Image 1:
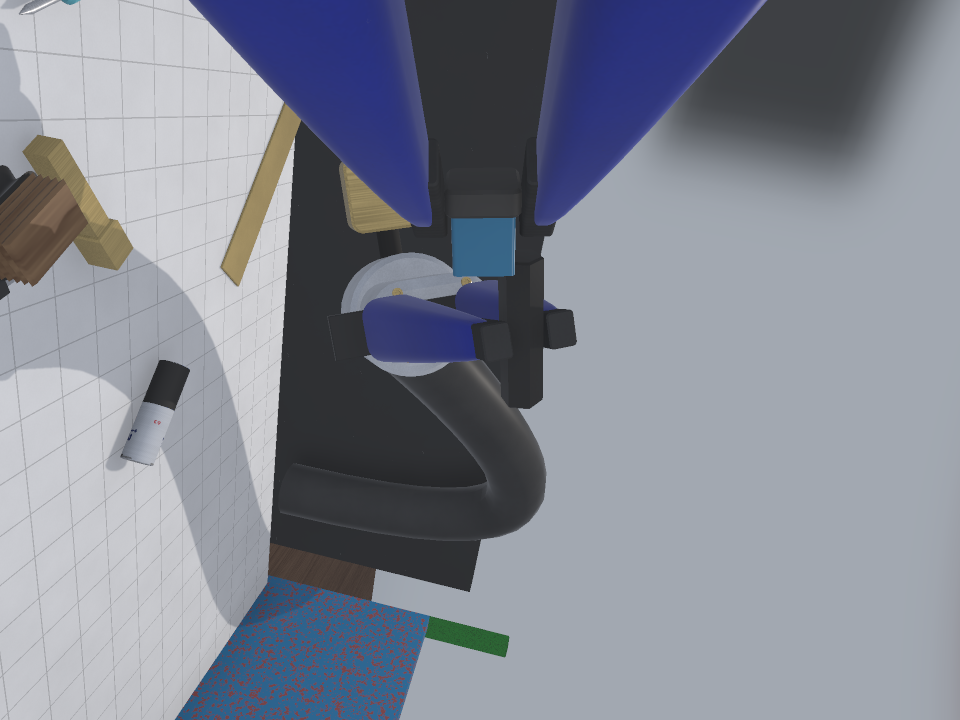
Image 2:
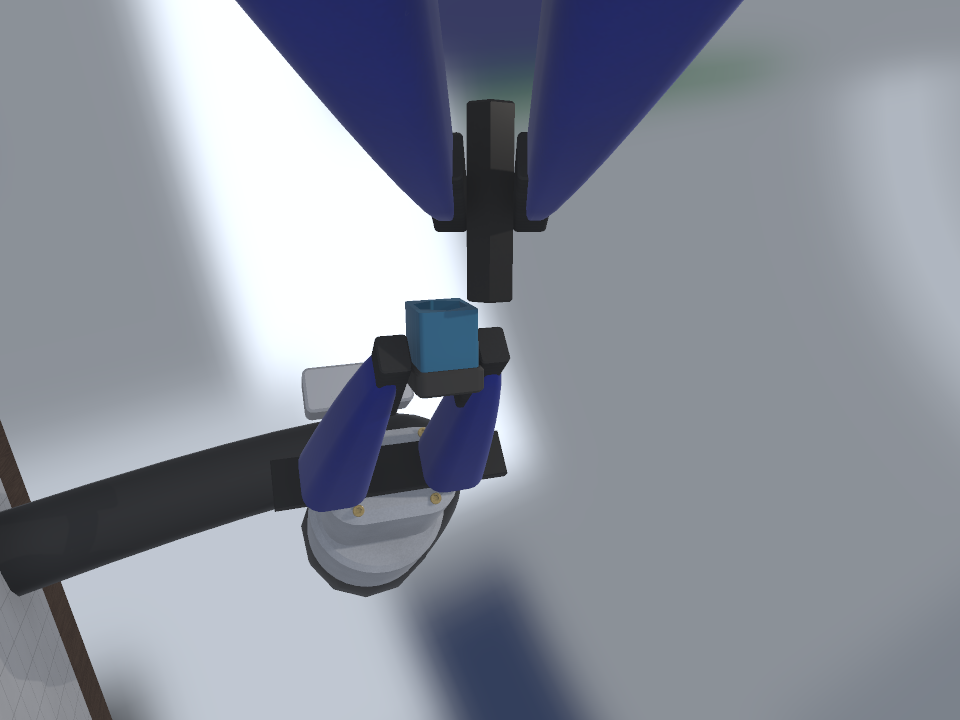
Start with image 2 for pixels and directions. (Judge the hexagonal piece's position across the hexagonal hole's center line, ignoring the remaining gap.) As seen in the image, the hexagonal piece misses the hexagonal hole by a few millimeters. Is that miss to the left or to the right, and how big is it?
To the right, 13.8 mm

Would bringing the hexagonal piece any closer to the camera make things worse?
Yes

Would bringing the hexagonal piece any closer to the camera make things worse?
Yes

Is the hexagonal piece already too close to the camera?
Yes

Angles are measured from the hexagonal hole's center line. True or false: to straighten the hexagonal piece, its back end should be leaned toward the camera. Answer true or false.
true

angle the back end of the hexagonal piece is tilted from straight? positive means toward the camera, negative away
-2.9°
